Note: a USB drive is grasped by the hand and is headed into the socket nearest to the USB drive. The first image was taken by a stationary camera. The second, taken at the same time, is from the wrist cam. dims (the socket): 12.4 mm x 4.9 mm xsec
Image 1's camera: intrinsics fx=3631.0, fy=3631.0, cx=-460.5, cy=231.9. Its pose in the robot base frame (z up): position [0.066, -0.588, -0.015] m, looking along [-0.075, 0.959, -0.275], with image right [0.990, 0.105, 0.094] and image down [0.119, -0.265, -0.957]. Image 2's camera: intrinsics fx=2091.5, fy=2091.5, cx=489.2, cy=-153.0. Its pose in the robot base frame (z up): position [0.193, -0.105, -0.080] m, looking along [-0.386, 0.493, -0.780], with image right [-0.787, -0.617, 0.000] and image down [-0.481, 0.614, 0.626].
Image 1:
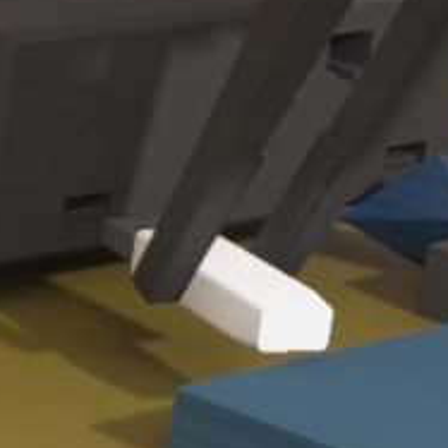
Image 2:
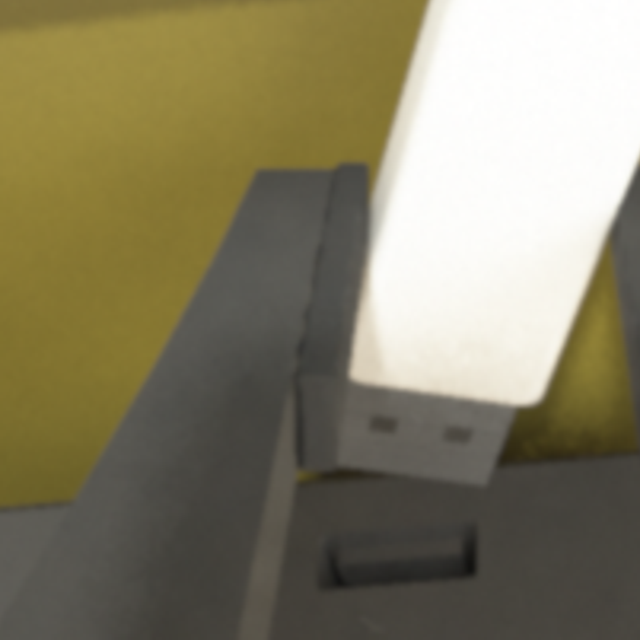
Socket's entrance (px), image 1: (87, 208)
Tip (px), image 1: (135, 230)
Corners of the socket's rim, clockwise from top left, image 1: (64, 197), (113, 190), (109, 217), (60, 225)
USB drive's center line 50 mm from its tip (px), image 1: (288, 324)
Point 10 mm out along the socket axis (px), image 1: (132, 223)
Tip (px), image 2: (405, 449)
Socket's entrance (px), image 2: (397, 555)
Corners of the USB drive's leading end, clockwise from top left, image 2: (325, 412), (486, 434), (486, 487), (321, 465)
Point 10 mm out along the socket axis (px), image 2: (373, 479)
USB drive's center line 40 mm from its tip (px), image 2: (539, 64)
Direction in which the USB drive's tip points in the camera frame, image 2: [-0.23, 0.76, 0.61]
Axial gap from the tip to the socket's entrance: 13.1 mm
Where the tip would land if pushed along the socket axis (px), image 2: (435, 552)
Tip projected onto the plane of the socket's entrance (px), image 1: (75, 210)
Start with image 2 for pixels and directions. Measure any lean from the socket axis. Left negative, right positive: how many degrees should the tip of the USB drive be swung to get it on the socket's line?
20.8°
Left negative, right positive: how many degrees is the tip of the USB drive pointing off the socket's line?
-20.8°
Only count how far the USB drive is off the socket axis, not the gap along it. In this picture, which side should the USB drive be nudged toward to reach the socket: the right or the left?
It should be nudged toward the left.
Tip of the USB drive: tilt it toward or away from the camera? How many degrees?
Toward, 6.6°
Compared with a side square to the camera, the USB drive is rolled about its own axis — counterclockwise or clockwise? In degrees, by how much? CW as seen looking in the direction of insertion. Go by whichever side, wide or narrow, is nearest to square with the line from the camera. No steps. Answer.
Counterclockwise, 14.5°
